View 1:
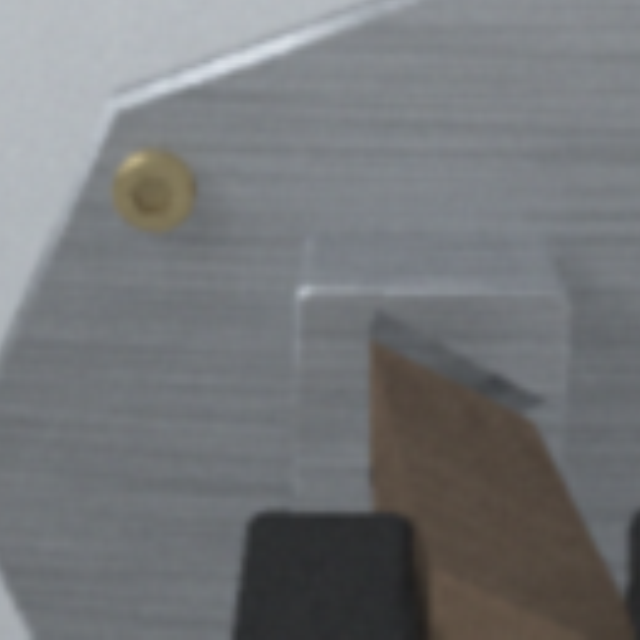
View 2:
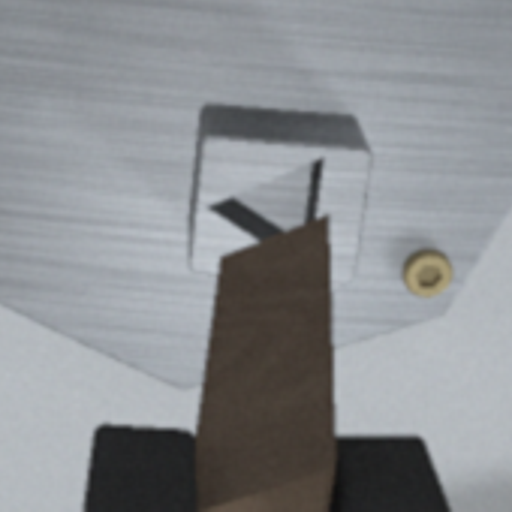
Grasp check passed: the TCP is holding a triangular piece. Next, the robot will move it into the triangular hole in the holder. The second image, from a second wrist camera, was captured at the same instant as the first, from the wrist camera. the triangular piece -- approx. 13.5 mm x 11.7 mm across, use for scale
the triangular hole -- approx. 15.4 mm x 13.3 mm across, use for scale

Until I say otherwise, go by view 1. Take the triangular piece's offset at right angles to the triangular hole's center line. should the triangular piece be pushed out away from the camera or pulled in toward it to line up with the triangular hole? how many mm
pushed out away from the camera, 2 mm
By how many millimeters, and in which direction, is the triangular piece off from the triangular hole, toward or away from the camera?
2 mm toward the camera
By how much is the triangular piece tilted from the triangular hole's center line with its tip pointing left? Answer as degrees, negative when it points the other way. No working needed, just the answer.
4.8
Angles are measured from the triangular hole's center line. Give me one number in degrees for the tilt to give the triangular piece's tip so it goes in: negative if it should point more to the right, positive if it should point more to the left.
-4.8°
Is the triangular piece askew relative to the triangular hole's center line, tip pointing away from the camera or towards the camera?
away
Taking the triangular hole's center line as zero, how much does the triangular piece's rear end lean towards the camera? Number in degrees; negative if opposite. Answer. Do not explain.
5.5
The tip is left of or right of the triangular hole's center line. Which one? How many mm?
0 mm
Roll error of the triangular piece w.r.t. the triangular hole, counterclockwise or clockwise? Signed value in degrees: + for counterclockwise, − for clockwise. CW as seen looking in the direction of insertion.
1.5
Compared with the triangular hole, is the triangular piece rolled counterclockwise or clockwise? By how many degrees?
1.5 deg counterclockwise
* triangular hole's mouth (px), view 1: [429, 399]
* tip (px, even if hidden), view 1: [424, 423]
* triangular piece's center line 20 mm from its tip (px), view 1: [455, 518]
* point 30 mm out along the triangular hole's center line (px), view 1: [438, 580]
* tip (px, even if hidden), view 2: [288, 260]
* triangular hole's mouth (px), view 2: [279, 213]
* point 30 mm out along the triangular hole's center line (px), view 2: [300, 324]
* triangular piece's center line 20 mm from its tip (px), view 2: [285, 356]
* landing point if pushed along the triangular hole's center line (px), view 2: [283, 229]
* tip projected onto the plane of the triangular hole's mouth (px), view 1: [422, 375]
